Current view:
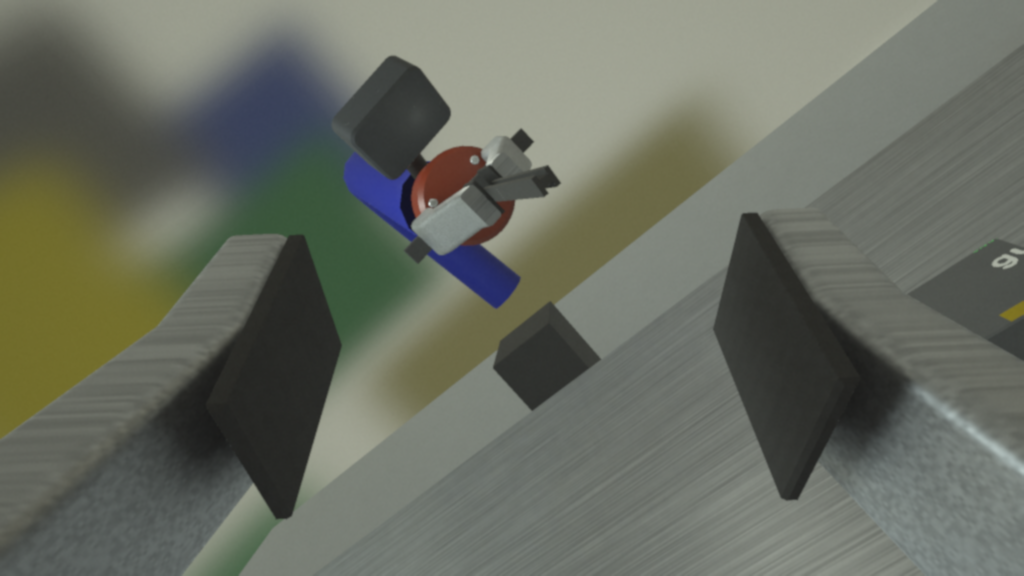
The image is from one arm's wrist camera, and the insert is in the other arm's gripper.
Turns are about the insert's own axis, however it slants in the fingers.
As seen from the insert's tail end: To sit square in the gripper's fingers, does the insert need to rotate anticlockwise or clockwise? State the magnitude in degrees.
7° clockwise
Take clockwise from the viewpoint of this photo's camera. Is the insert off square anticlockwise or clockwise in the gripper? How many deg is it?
7° clockwise
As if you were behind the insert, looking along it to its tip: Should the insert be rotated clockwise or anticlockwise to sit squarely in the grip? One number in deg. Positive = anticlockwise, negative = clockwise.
-7
